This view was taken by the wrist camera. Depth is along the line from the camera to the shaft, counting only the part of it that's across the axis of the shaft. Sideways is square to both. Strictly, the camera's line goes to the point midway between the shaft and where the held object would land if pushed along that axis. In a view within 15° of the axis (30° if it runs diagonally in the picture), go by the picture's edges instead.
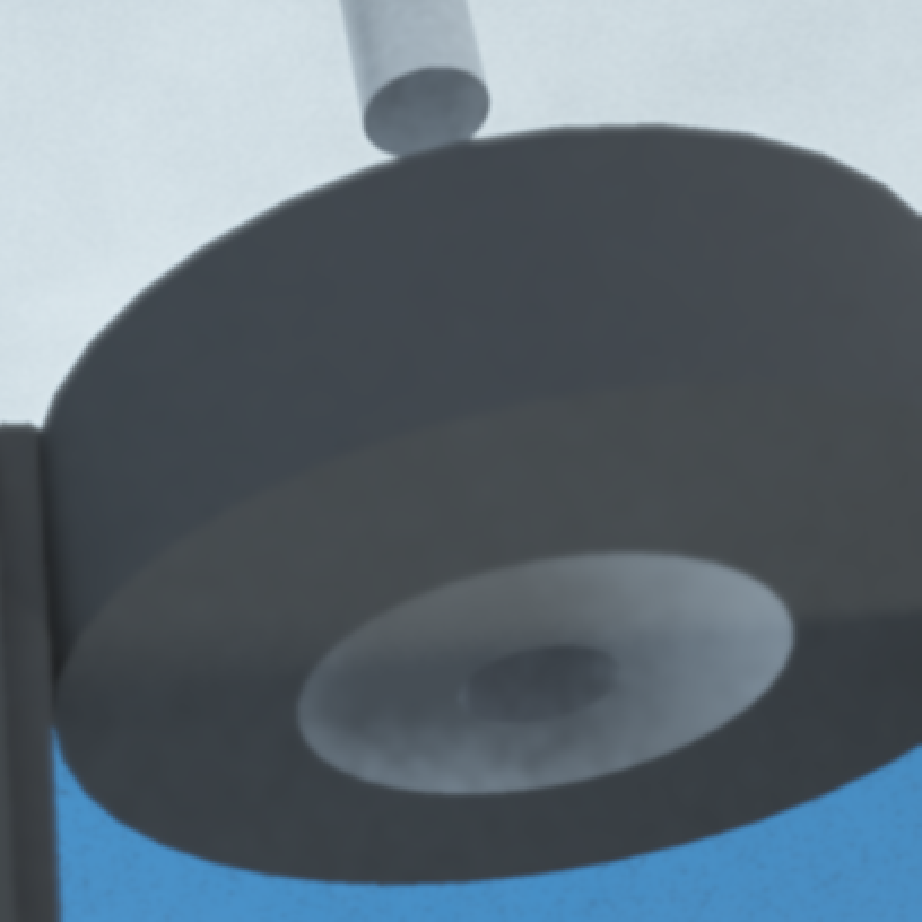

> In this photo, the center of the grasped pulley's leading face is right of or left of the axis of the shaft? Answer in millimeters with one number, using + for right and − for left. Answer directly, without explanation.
-1

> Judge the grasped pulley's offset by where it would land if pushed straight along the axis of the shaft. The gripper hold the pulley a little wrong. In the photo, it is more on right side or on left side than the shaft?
Left side

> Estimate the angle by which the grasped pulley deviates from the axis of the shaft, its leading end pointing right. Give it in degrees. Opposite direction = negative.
-2

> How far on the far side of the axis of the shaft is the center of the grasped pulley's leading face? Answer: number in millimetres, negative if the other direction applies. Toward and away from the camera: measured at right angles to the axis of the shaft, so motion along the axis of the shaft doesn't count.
1

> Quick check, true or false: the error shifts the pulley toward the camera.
False

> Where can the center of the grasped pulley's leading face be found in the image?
(476, 437)

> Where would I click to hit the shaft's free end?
(426, 113)

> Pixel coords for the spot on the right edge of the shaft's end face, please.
(490, 97)

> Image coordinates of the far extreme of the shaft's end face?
(434, 155)

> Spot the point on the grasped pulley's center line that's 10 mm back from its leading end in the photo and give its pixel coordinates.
(525, 629)

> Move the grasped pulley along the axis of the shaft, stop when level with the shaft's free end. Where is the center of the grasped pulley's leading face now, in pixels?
(413, 132)

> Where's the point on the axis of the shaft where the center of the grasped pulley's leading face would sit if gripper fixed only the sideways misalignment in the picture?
(490, 419)

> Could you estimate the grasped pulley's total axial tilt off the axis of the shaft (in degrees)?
2°
